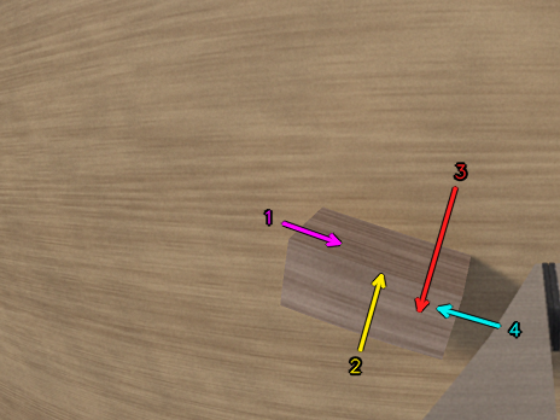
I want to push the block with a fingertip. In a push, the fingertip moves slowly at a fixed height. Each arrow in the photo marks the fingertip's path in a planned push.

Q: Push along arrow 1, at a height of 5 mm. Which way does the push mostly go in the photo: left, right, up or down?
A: right

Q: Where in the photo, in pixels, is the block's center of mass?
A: (377, 280)

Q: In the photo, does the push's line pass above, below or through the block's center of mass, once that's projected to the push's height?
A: Through it

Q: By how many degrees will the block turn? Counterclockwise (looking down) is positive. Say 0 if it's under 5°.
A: 0
